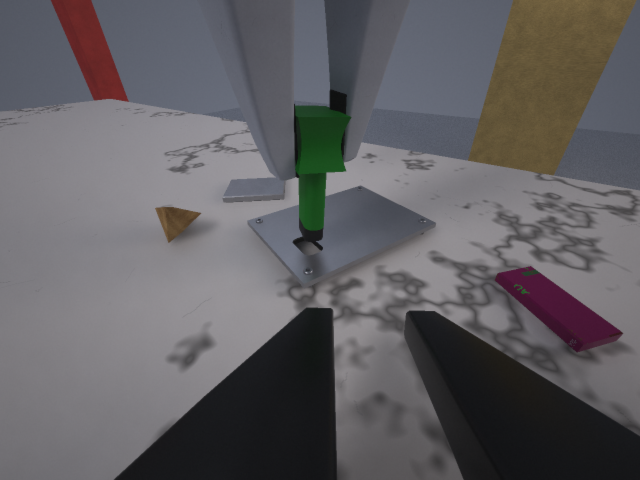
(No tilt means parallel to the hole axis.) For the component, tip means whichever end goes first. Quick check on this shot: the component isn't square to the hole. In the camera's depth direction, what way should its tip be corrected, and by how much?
Away from the camera, 2°
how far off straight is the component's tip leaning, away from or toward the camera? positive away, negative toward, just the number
-2°
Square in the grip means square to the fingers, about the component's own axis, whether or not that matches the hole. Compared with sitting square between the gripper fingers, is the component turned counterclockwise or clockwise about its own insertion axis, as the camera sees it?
Clockwise
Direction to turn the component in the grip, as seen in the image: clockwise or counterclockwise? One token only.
counterclockwise
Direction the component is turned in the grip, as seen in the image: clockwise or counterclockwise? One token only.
clockwise
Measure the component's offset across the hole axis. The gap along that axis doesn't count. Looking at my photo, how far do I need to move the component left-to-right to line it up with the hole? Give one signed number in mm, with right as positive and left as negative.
-1.8 mm
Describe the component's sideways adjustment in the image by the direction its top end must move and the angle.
Left, 4°
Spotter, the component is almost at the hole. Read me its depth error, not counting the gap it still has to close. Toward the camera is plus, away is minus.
+1.6 mm
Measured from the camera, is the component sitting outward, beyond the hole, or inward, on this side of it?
Inward
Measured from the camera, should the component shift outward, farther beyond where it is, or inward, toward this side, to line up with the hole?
Outward
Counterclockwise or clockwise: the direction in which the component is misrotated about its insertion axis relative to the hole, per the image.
clockwise
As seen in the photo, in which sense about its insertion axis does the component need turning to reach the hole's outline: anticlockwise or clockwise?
anticlockwise
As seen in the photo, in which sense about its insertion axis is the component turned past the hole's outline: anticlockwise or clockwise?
clockwise
